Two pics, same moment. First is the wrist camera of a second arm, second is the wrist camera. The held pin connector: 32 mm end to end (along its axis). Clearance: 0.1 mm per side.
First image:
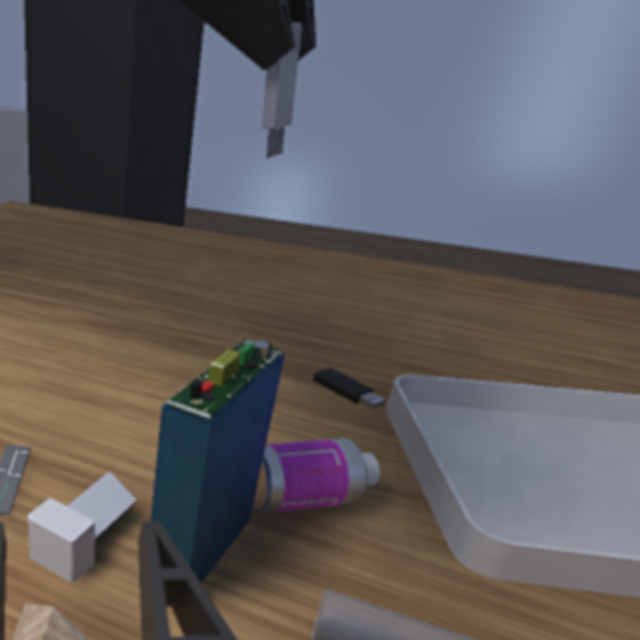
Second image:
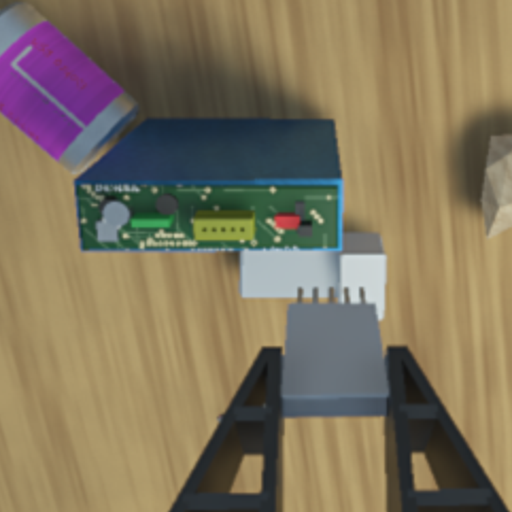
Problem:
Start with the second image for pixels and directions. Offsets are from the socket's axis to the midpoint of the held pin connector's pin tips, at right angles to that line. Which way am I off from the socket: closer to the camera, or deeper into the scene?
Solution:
Closer to the camera.
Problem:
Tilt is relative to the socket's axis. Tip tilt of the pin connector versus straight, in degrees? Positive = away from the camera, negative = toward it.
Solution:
-5°
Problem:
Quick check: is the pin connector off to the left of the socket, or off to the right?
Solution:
It's off to the right.
